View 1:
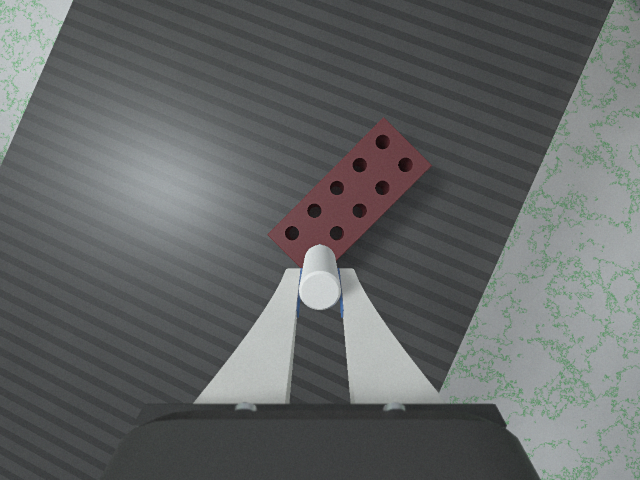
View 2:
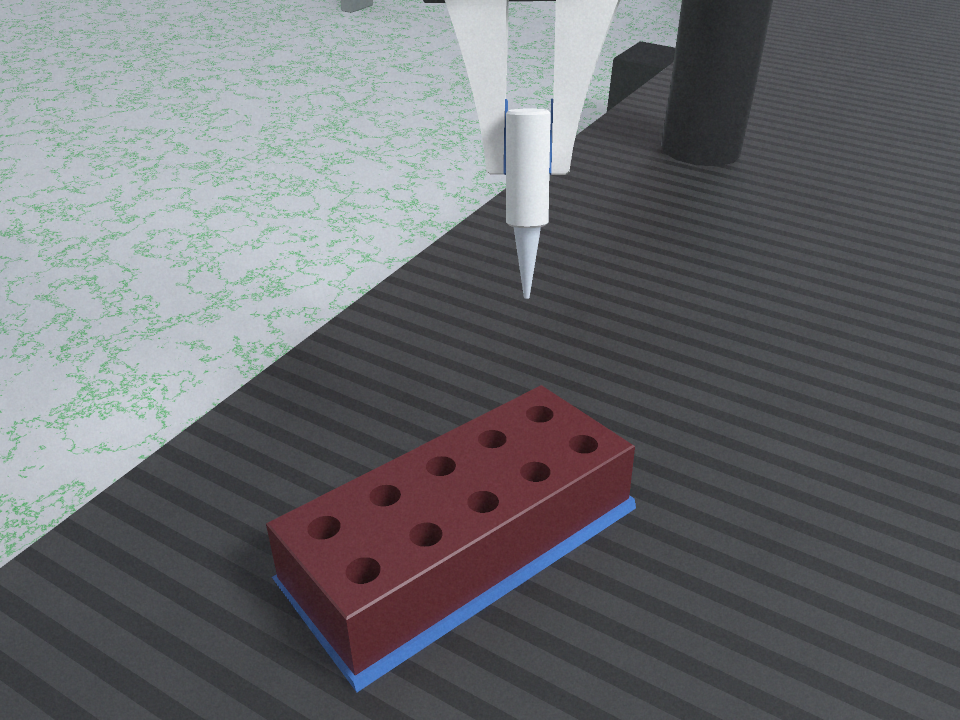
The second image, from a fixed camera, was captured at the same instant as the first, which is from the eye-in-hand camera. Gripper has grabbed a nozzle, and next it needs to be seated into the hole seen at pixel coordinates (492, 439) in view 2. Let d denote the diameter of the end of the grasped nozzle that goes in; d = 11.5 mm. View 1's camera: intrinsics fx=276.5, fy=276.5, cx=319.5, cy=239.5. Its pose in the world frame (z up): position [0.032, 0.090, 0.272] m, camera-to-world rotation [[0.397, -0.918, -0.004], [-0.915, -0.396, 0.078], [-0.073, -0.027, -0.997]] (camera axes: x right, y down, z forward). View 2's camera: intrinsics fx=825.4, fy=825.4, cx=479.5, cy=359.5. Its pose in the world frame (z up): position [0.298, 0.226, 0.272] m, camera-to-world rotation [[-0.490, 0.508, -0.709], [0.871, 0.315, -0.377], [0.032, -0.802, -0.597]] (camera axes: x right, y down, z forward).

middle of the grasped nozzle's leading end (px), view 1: (320, 245)
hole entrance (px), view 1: (336, 233)
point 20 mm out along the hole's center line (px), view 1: (337, 233)
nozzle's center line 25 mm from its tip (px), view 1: (320, 256)
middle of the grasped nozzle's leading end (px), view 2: (526, 297)
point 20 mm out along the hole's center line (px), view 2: (492, 404)
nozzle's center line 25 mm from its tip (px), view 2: (527, 239)
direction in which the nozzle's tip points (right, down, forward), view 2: [0.01, 0.93, 0.37]
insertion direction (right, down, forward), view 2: [0.01, 0.83, 0.55]
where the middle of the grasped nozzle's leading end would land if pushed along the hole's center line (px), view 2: (523, 429)
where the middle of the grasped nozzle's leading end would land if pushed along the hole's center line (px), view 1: (321, 242)

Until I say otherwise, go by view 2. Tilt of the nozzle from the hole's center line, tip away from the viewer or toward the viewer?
toward

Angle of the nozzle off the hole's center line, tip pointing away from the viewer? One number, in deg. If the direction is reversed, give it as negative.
-12

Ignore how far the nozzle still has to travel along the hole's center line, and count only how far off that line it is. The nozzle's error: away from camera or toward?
Away from the camera.

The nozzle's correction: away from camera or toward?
Toward the camera.

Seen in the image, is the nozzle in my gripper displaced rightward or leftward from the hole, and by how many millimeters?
Rightward, 14.7 mm
